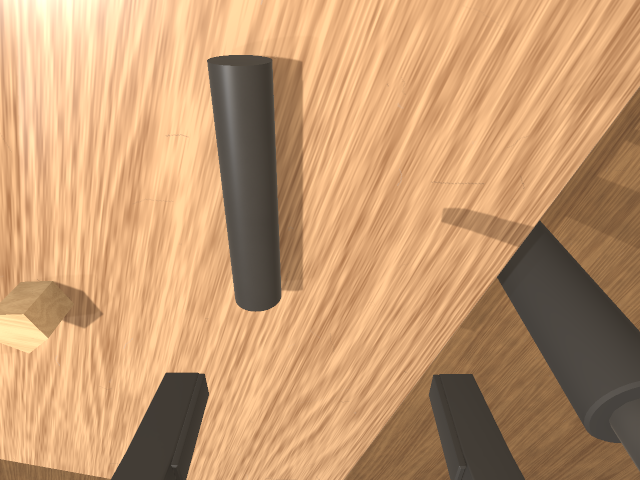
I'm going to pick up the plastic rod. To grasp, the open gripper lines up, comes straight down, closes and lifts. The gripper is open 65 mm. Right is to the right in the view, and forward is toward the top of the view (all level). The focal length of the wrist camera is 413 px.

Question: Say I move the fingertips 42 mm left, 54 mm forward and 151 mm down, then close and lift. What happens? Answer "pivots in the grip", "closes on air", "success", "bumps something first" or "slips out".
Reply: success

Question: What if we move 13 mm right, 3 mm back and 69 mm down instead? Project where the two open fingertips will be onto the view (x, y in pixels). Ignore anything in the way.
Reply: (275, 256) and (424, 257)

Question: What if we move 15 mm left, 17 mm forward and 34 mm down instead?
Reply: (179, 268) and (371, 269)

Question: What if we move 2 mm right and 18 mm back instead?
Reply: (223, 420) and (429, 421)
